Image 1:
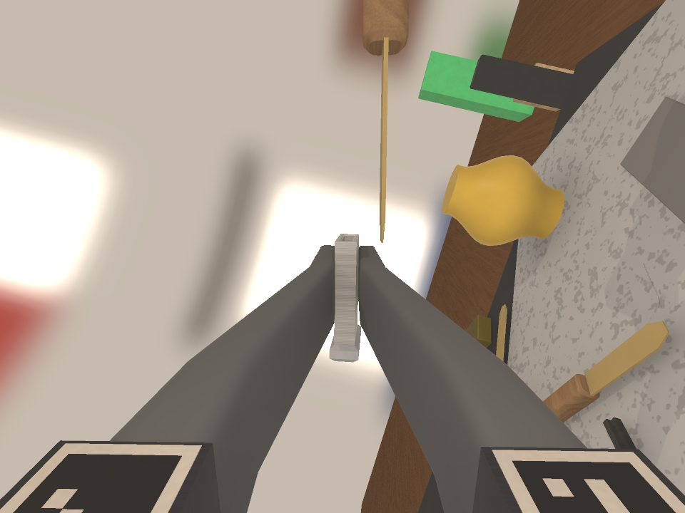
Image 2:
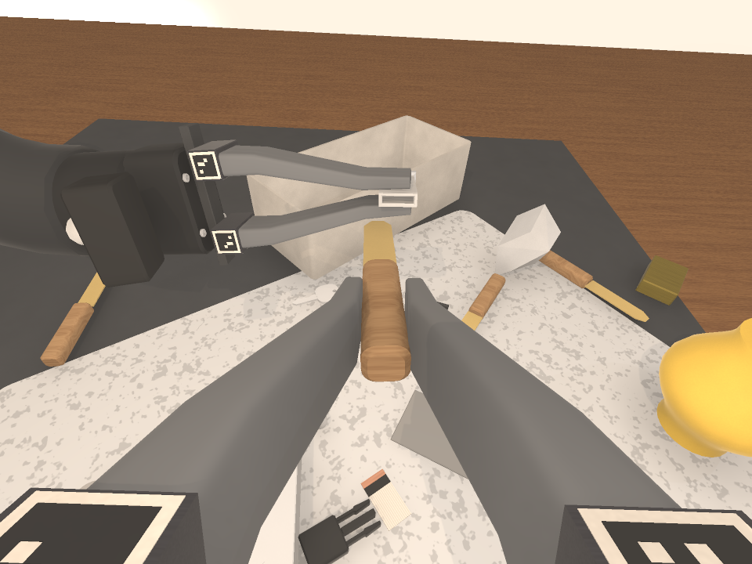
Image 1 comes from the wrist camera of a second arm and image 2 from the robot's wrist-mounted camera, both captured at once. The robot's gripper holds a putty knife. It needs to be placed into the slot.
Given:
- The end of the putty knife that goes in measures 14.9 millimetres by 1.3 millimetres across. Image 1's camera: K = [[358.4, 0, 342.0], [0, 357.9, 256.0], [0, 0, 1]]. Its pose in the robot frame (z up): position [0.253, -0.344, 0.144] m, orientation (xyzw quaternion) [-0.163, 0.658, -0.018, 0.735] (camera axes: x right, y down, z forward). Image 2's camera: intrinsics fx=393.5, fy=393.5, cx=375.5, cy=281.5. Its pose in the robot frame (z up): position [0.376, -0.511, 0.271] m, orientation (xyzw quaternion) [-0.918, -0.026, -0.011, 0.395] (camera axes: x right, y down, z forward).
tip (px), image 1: (381, 242)
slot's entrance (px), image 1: (348, 237)
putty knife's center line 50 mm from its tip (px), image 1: (384, 87)
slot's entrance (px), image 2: (398, 200)
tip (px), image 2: (377, 221)
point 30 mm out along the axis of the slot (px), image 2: (399, 219)
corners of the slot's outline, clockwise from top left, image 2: (382, 196), (414, 197), (413, 203), (382, 203)
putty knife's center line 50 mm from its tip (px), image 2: (379, 259)
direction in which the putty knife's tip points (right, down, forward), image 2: [-0.02, -0.49, 0.87]
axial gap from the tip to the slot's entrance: 0.3 mm
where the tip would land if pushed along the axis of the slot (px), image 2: (377, 221)
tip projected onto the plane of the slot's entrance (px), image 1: (381, 242)
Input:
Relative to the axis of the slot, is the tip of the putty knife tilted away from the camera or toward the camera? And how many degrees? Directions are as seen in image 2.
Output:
away, 1°
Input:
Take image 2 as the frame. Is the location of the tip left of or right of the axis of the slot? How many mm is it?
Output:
left, 11.4 mm
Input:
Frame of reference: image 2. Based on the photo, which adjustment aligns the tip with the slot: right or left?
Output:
right
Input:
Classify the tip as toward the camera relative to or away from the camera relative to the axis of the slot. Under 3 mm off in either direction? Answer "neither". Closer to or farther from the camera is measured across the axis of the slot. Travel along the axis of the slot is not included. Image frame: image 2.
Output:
away
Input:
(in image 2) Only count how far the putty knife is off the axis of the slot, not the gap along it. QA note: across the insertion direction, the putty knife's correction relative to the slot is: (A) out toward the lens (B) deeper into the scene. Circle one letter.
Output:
A
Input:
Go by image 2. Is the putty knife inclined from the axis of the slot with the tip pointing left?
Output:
yes
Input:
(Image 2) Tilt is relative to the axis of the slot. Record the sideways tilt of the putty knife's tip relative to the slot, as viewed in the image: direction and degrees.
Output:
Left, 3°
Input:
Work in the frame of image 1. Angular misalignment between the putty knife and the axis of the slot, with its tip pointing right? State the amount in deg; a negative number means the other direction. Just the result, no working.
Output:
1
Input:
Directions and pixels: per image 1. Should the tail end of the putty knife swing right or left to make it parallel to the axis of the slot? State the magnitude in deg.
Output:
right, 1°
